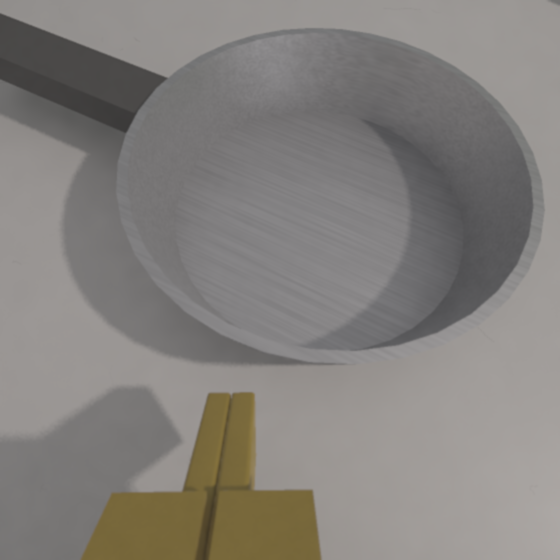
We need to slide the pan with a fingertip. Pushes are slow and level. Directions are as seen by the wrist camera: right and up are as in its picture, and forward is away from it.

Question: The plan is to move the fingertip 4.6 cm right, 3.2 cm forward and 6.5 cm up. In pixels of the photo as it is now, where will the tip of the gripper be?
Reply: (382, 195)

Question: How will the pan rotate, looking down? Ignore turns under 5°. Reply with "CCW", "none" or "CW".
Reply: CCW
